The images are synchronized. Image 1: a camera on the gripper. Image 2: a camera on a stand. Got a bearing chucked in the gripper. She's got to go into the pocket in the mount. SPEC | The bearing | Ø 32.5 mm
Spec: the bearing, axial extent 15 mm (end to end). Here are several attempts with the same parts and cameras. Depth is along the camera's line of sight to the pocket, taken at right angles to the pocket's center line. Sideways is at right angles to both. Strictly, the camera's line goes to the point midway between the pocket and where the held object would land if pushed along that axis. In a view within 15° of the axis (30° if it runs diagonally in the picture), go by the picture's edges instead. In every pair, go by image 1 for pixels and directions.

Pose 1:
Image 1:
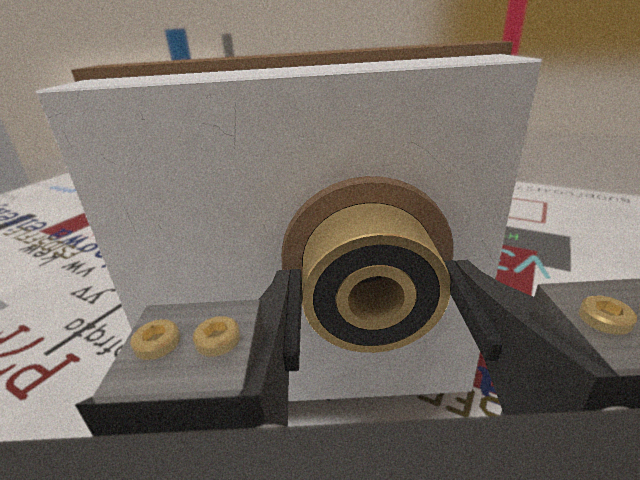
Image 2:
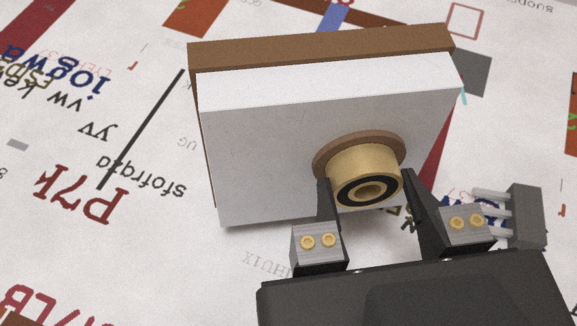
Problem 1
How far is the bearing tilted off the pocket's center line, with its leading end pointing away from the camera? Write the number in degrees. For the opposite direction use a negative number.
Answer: 0.0
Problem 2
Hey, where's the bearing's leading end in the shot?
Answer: (367, 262)

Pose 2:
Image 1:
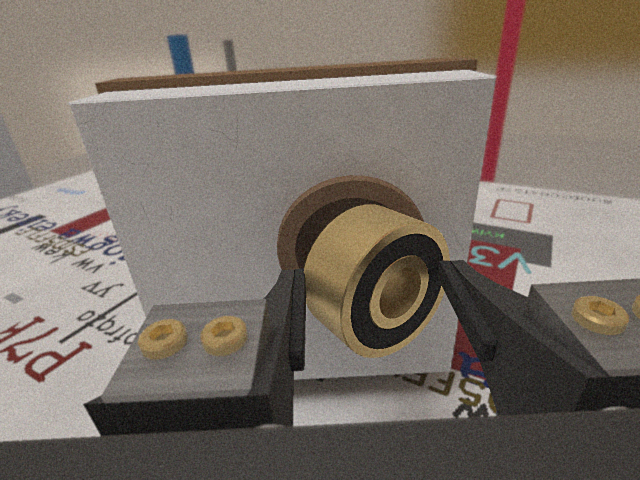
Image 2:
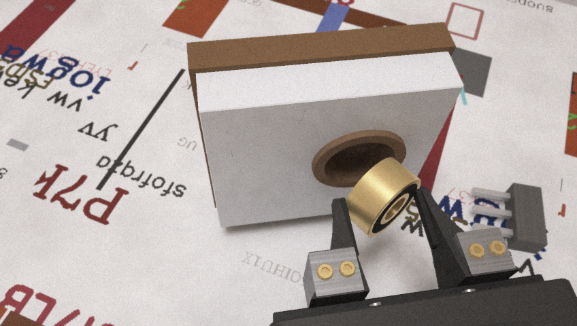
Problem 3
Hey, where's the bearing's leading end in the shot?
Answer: (358, 267)

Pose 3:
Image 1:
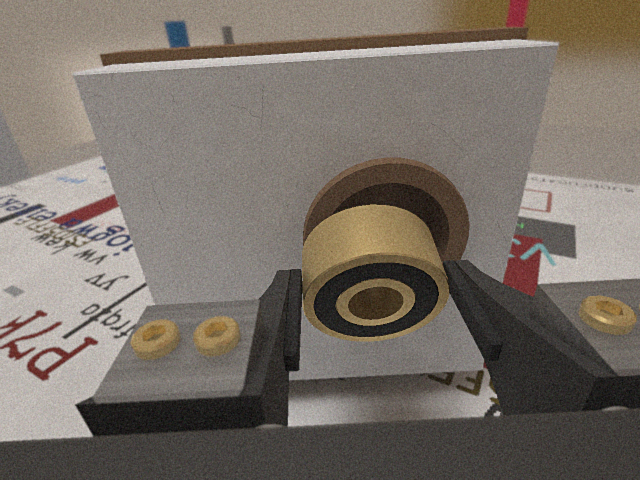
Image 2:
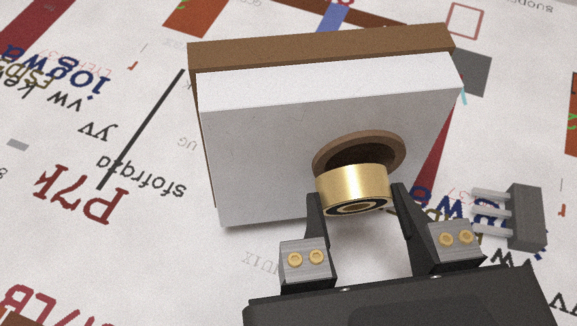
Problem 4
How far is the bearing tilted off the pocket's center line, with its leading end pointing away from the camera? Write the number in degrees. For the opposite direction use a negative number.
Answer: -14.2
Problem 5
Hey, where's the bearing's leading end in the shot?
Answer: (366, 255)

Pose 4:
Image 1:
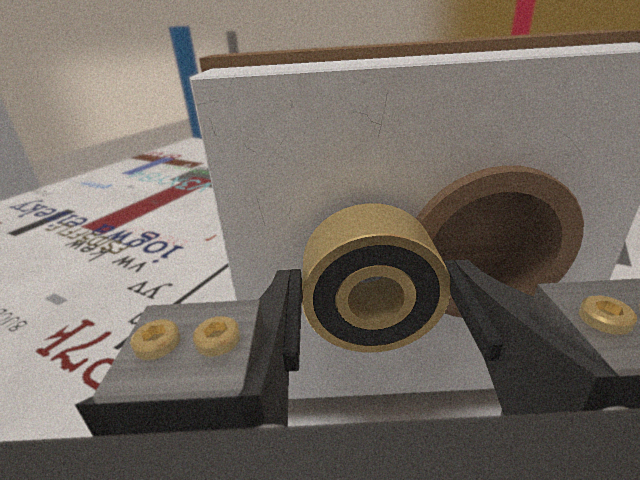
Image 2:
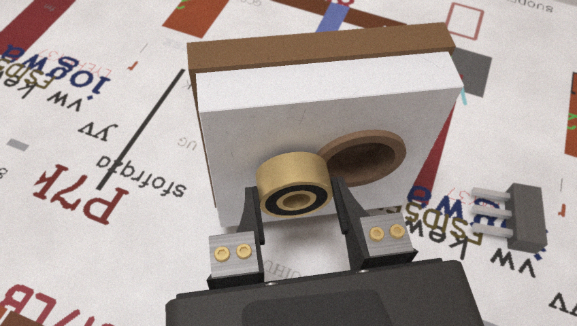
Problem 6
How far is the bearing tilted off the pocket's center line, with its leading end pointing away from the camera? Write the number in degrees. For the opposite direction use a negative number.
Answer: 0.0
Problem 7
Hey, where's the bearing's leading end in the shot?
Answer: (367, 262)
